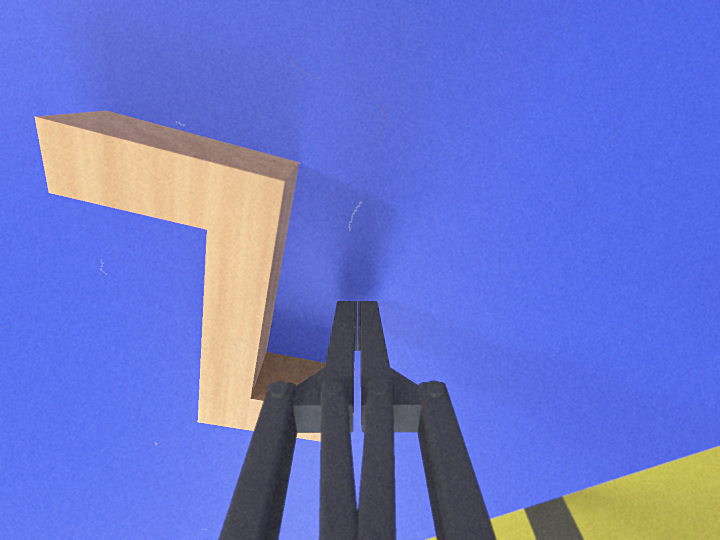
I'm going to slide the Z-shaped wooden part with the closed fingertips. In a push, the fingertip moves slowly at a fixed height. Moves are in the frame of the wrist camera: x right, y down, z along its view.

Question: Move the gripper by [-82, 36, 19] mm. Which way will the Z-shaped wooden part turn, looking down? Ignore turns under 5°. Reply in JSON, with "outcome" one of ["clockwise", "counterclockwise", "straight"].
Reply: {"outcome": "clockwise"}

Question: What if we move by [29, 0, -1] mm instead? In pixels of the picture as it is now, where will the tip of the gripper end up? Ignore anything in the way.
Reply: [428, 312]

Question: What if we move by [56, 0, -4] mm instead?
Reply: [499, 313]
